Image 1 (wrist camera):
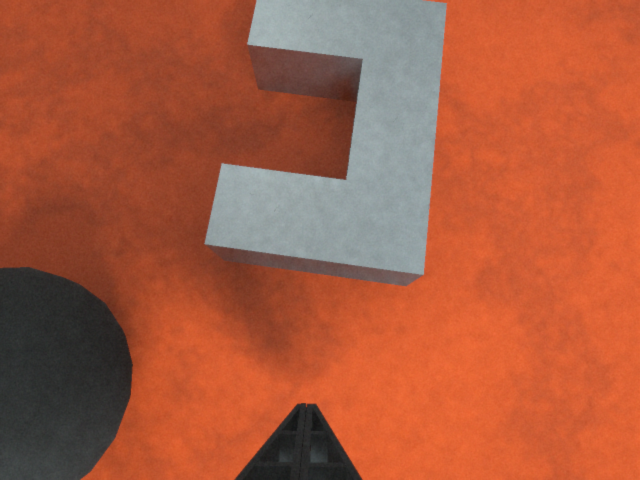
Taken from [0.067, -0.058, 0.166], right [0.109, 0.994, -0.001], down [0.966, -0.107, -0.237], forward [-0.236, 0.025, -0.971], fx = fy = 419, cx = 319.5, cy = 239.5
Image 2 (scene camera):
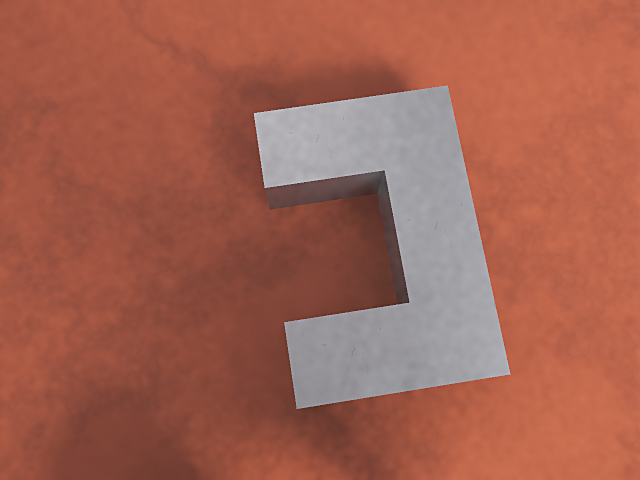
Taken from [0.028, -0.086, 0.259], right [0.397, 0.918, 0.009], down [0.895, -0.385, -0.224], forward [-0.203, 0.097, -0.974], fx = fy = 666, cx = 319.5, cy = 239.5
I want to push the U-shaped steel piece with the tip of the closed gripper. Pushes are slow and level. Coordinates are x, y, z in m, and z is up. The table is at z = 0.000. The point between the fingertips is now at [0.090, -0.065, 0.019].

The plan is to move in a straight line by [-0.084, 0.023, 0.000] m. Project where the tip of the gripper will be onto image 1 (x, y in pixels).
[344, 169]

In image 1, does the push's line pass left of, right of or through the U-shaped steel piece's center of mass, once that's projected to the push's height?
Through it

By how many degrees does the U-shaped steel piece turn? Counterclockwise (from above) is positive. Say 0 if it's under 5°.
0
